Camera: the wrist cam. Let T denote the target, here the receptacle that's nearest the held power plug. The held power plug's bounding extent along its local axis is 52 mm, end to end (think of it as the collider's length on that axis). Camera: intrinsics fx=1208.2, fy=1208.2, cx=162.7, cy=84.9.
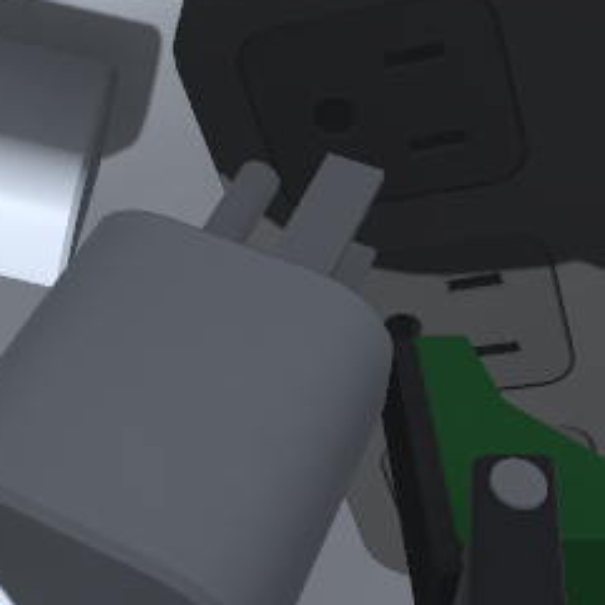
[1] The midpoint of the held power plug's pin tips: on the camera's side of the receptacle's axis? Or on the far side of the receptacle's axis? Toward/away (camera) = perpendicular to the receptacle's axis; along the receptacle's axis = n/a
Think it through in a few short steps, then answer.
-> Tip at (310,190), receptacle at (382,108)
Gap along the axis ≈ 13.7 mm
Pushed straight in, it lands at (315,118)
Its miss has a component of 11.9 px away from the camera
Scale that way ≈ 6.76 px/mm
Offset = 11.9 / 6.76 = 1.8 mm
Answer: far side

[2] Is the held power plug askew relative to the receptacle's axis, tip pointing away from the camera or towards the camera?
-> towards

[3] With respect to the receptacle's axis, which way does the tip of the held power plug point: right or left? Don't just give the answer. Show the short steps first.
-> Tip at (310,190)
50 mm back along its center line: (85,578)
If it were straight, that would be at (284,594)
The difference has a component of 209.2 px left
At about 12.14 px/mm, that's 209.2 / 12.14 = 17.2 mm
Its rear end leans asin(17.2 / 50) = 20° that way, so its tip points right
Answer: right

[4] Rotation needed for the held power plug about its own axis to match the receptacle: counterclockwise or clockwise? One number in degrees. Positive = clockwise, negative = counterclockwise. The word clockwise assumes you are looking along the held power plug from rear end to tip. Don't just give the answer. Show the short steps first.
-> Across its tip, its midline runs from (244,167) to (380,213)
Matched to the receptacle, that would run from (247,185) to (377,195)
So it's rolled about 19° clockwise
Answer: -19

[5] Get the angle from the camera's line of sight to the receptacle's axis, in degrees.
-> 35 degrees

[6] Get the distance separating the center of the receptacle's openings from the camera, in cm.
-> 14.7 cm

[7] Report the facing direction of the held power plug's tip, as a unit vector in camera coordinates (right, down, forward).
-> [0.46, -0.61, 0.65]
